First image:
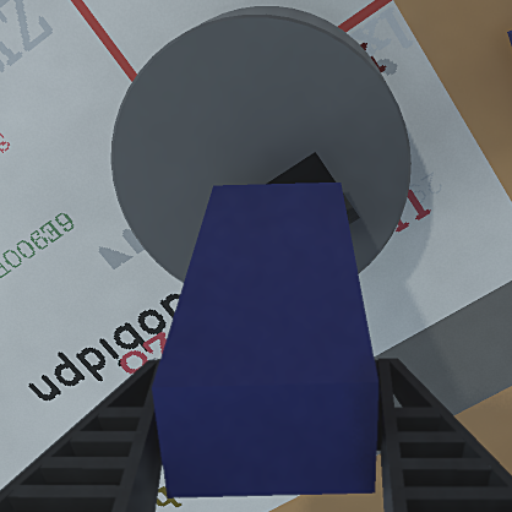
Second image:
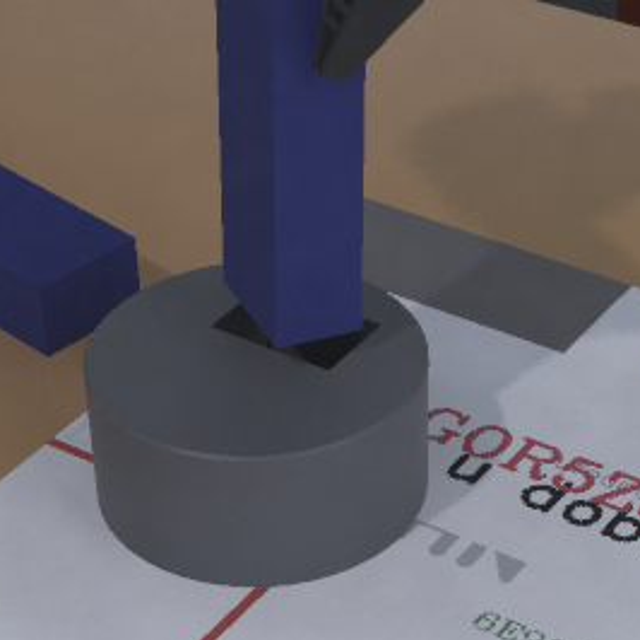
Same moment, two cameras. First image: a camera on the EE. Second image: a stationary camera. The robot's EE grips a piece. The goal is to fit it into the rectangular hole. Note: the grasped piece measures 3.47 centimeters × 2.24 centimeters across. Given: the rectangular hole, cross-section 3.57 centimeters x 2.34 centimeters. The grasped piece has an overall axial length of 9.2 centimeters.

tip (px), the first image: (278, 221)
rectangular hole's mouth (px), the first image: (286, 218)
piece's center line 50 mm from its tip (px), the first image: (274, 310)
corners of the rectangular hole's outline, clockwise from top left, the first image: (212, 218), (315, 151), (360, 217), (259, 279)
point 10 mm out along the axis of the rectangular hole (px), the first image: (284, 230)
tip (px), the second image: (291, 304)
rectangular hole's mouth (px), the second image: (295, 325)
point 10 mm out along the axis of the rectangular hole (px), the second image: (294, 291)
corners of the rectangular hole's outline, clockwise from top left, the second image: (210, 326), (264, 282), (381, 324), (329, 370)
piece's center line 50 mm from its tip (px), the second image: (290, 118)
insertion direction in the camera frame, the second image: [0.01, 0.76, 0.65]
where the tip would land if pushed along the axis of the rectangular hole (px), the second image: (292, 330)
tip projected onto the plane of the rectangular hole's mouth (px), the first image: (280, 212)
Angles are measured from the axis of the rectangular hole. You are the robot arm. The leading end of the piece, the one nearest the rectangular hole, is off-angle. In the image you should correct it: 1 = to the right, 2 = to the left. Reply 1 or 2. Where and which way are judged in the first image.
1
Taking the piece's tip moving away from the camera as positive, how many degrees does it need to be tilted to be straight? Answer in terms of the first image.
2.1°
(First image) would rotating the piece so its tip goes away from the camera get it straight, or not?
yes
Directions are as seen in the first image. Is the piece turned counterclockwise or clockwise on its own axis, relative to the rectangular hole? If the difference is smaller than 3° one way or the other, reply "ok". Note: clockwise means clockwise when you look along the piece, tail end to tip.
clockwise
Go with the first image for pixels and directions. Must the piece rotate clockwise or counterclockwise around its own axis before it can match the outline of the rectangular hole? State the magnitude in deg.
counterclockwise, 32.6°
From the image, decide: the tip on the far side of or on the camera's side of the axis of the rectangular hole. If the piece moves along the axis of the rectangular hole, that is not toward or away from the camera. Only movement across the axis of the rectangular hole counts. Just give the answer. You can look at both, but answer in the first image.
camera's side
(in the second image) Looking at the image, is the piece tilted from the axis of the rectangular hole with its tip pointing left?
yes
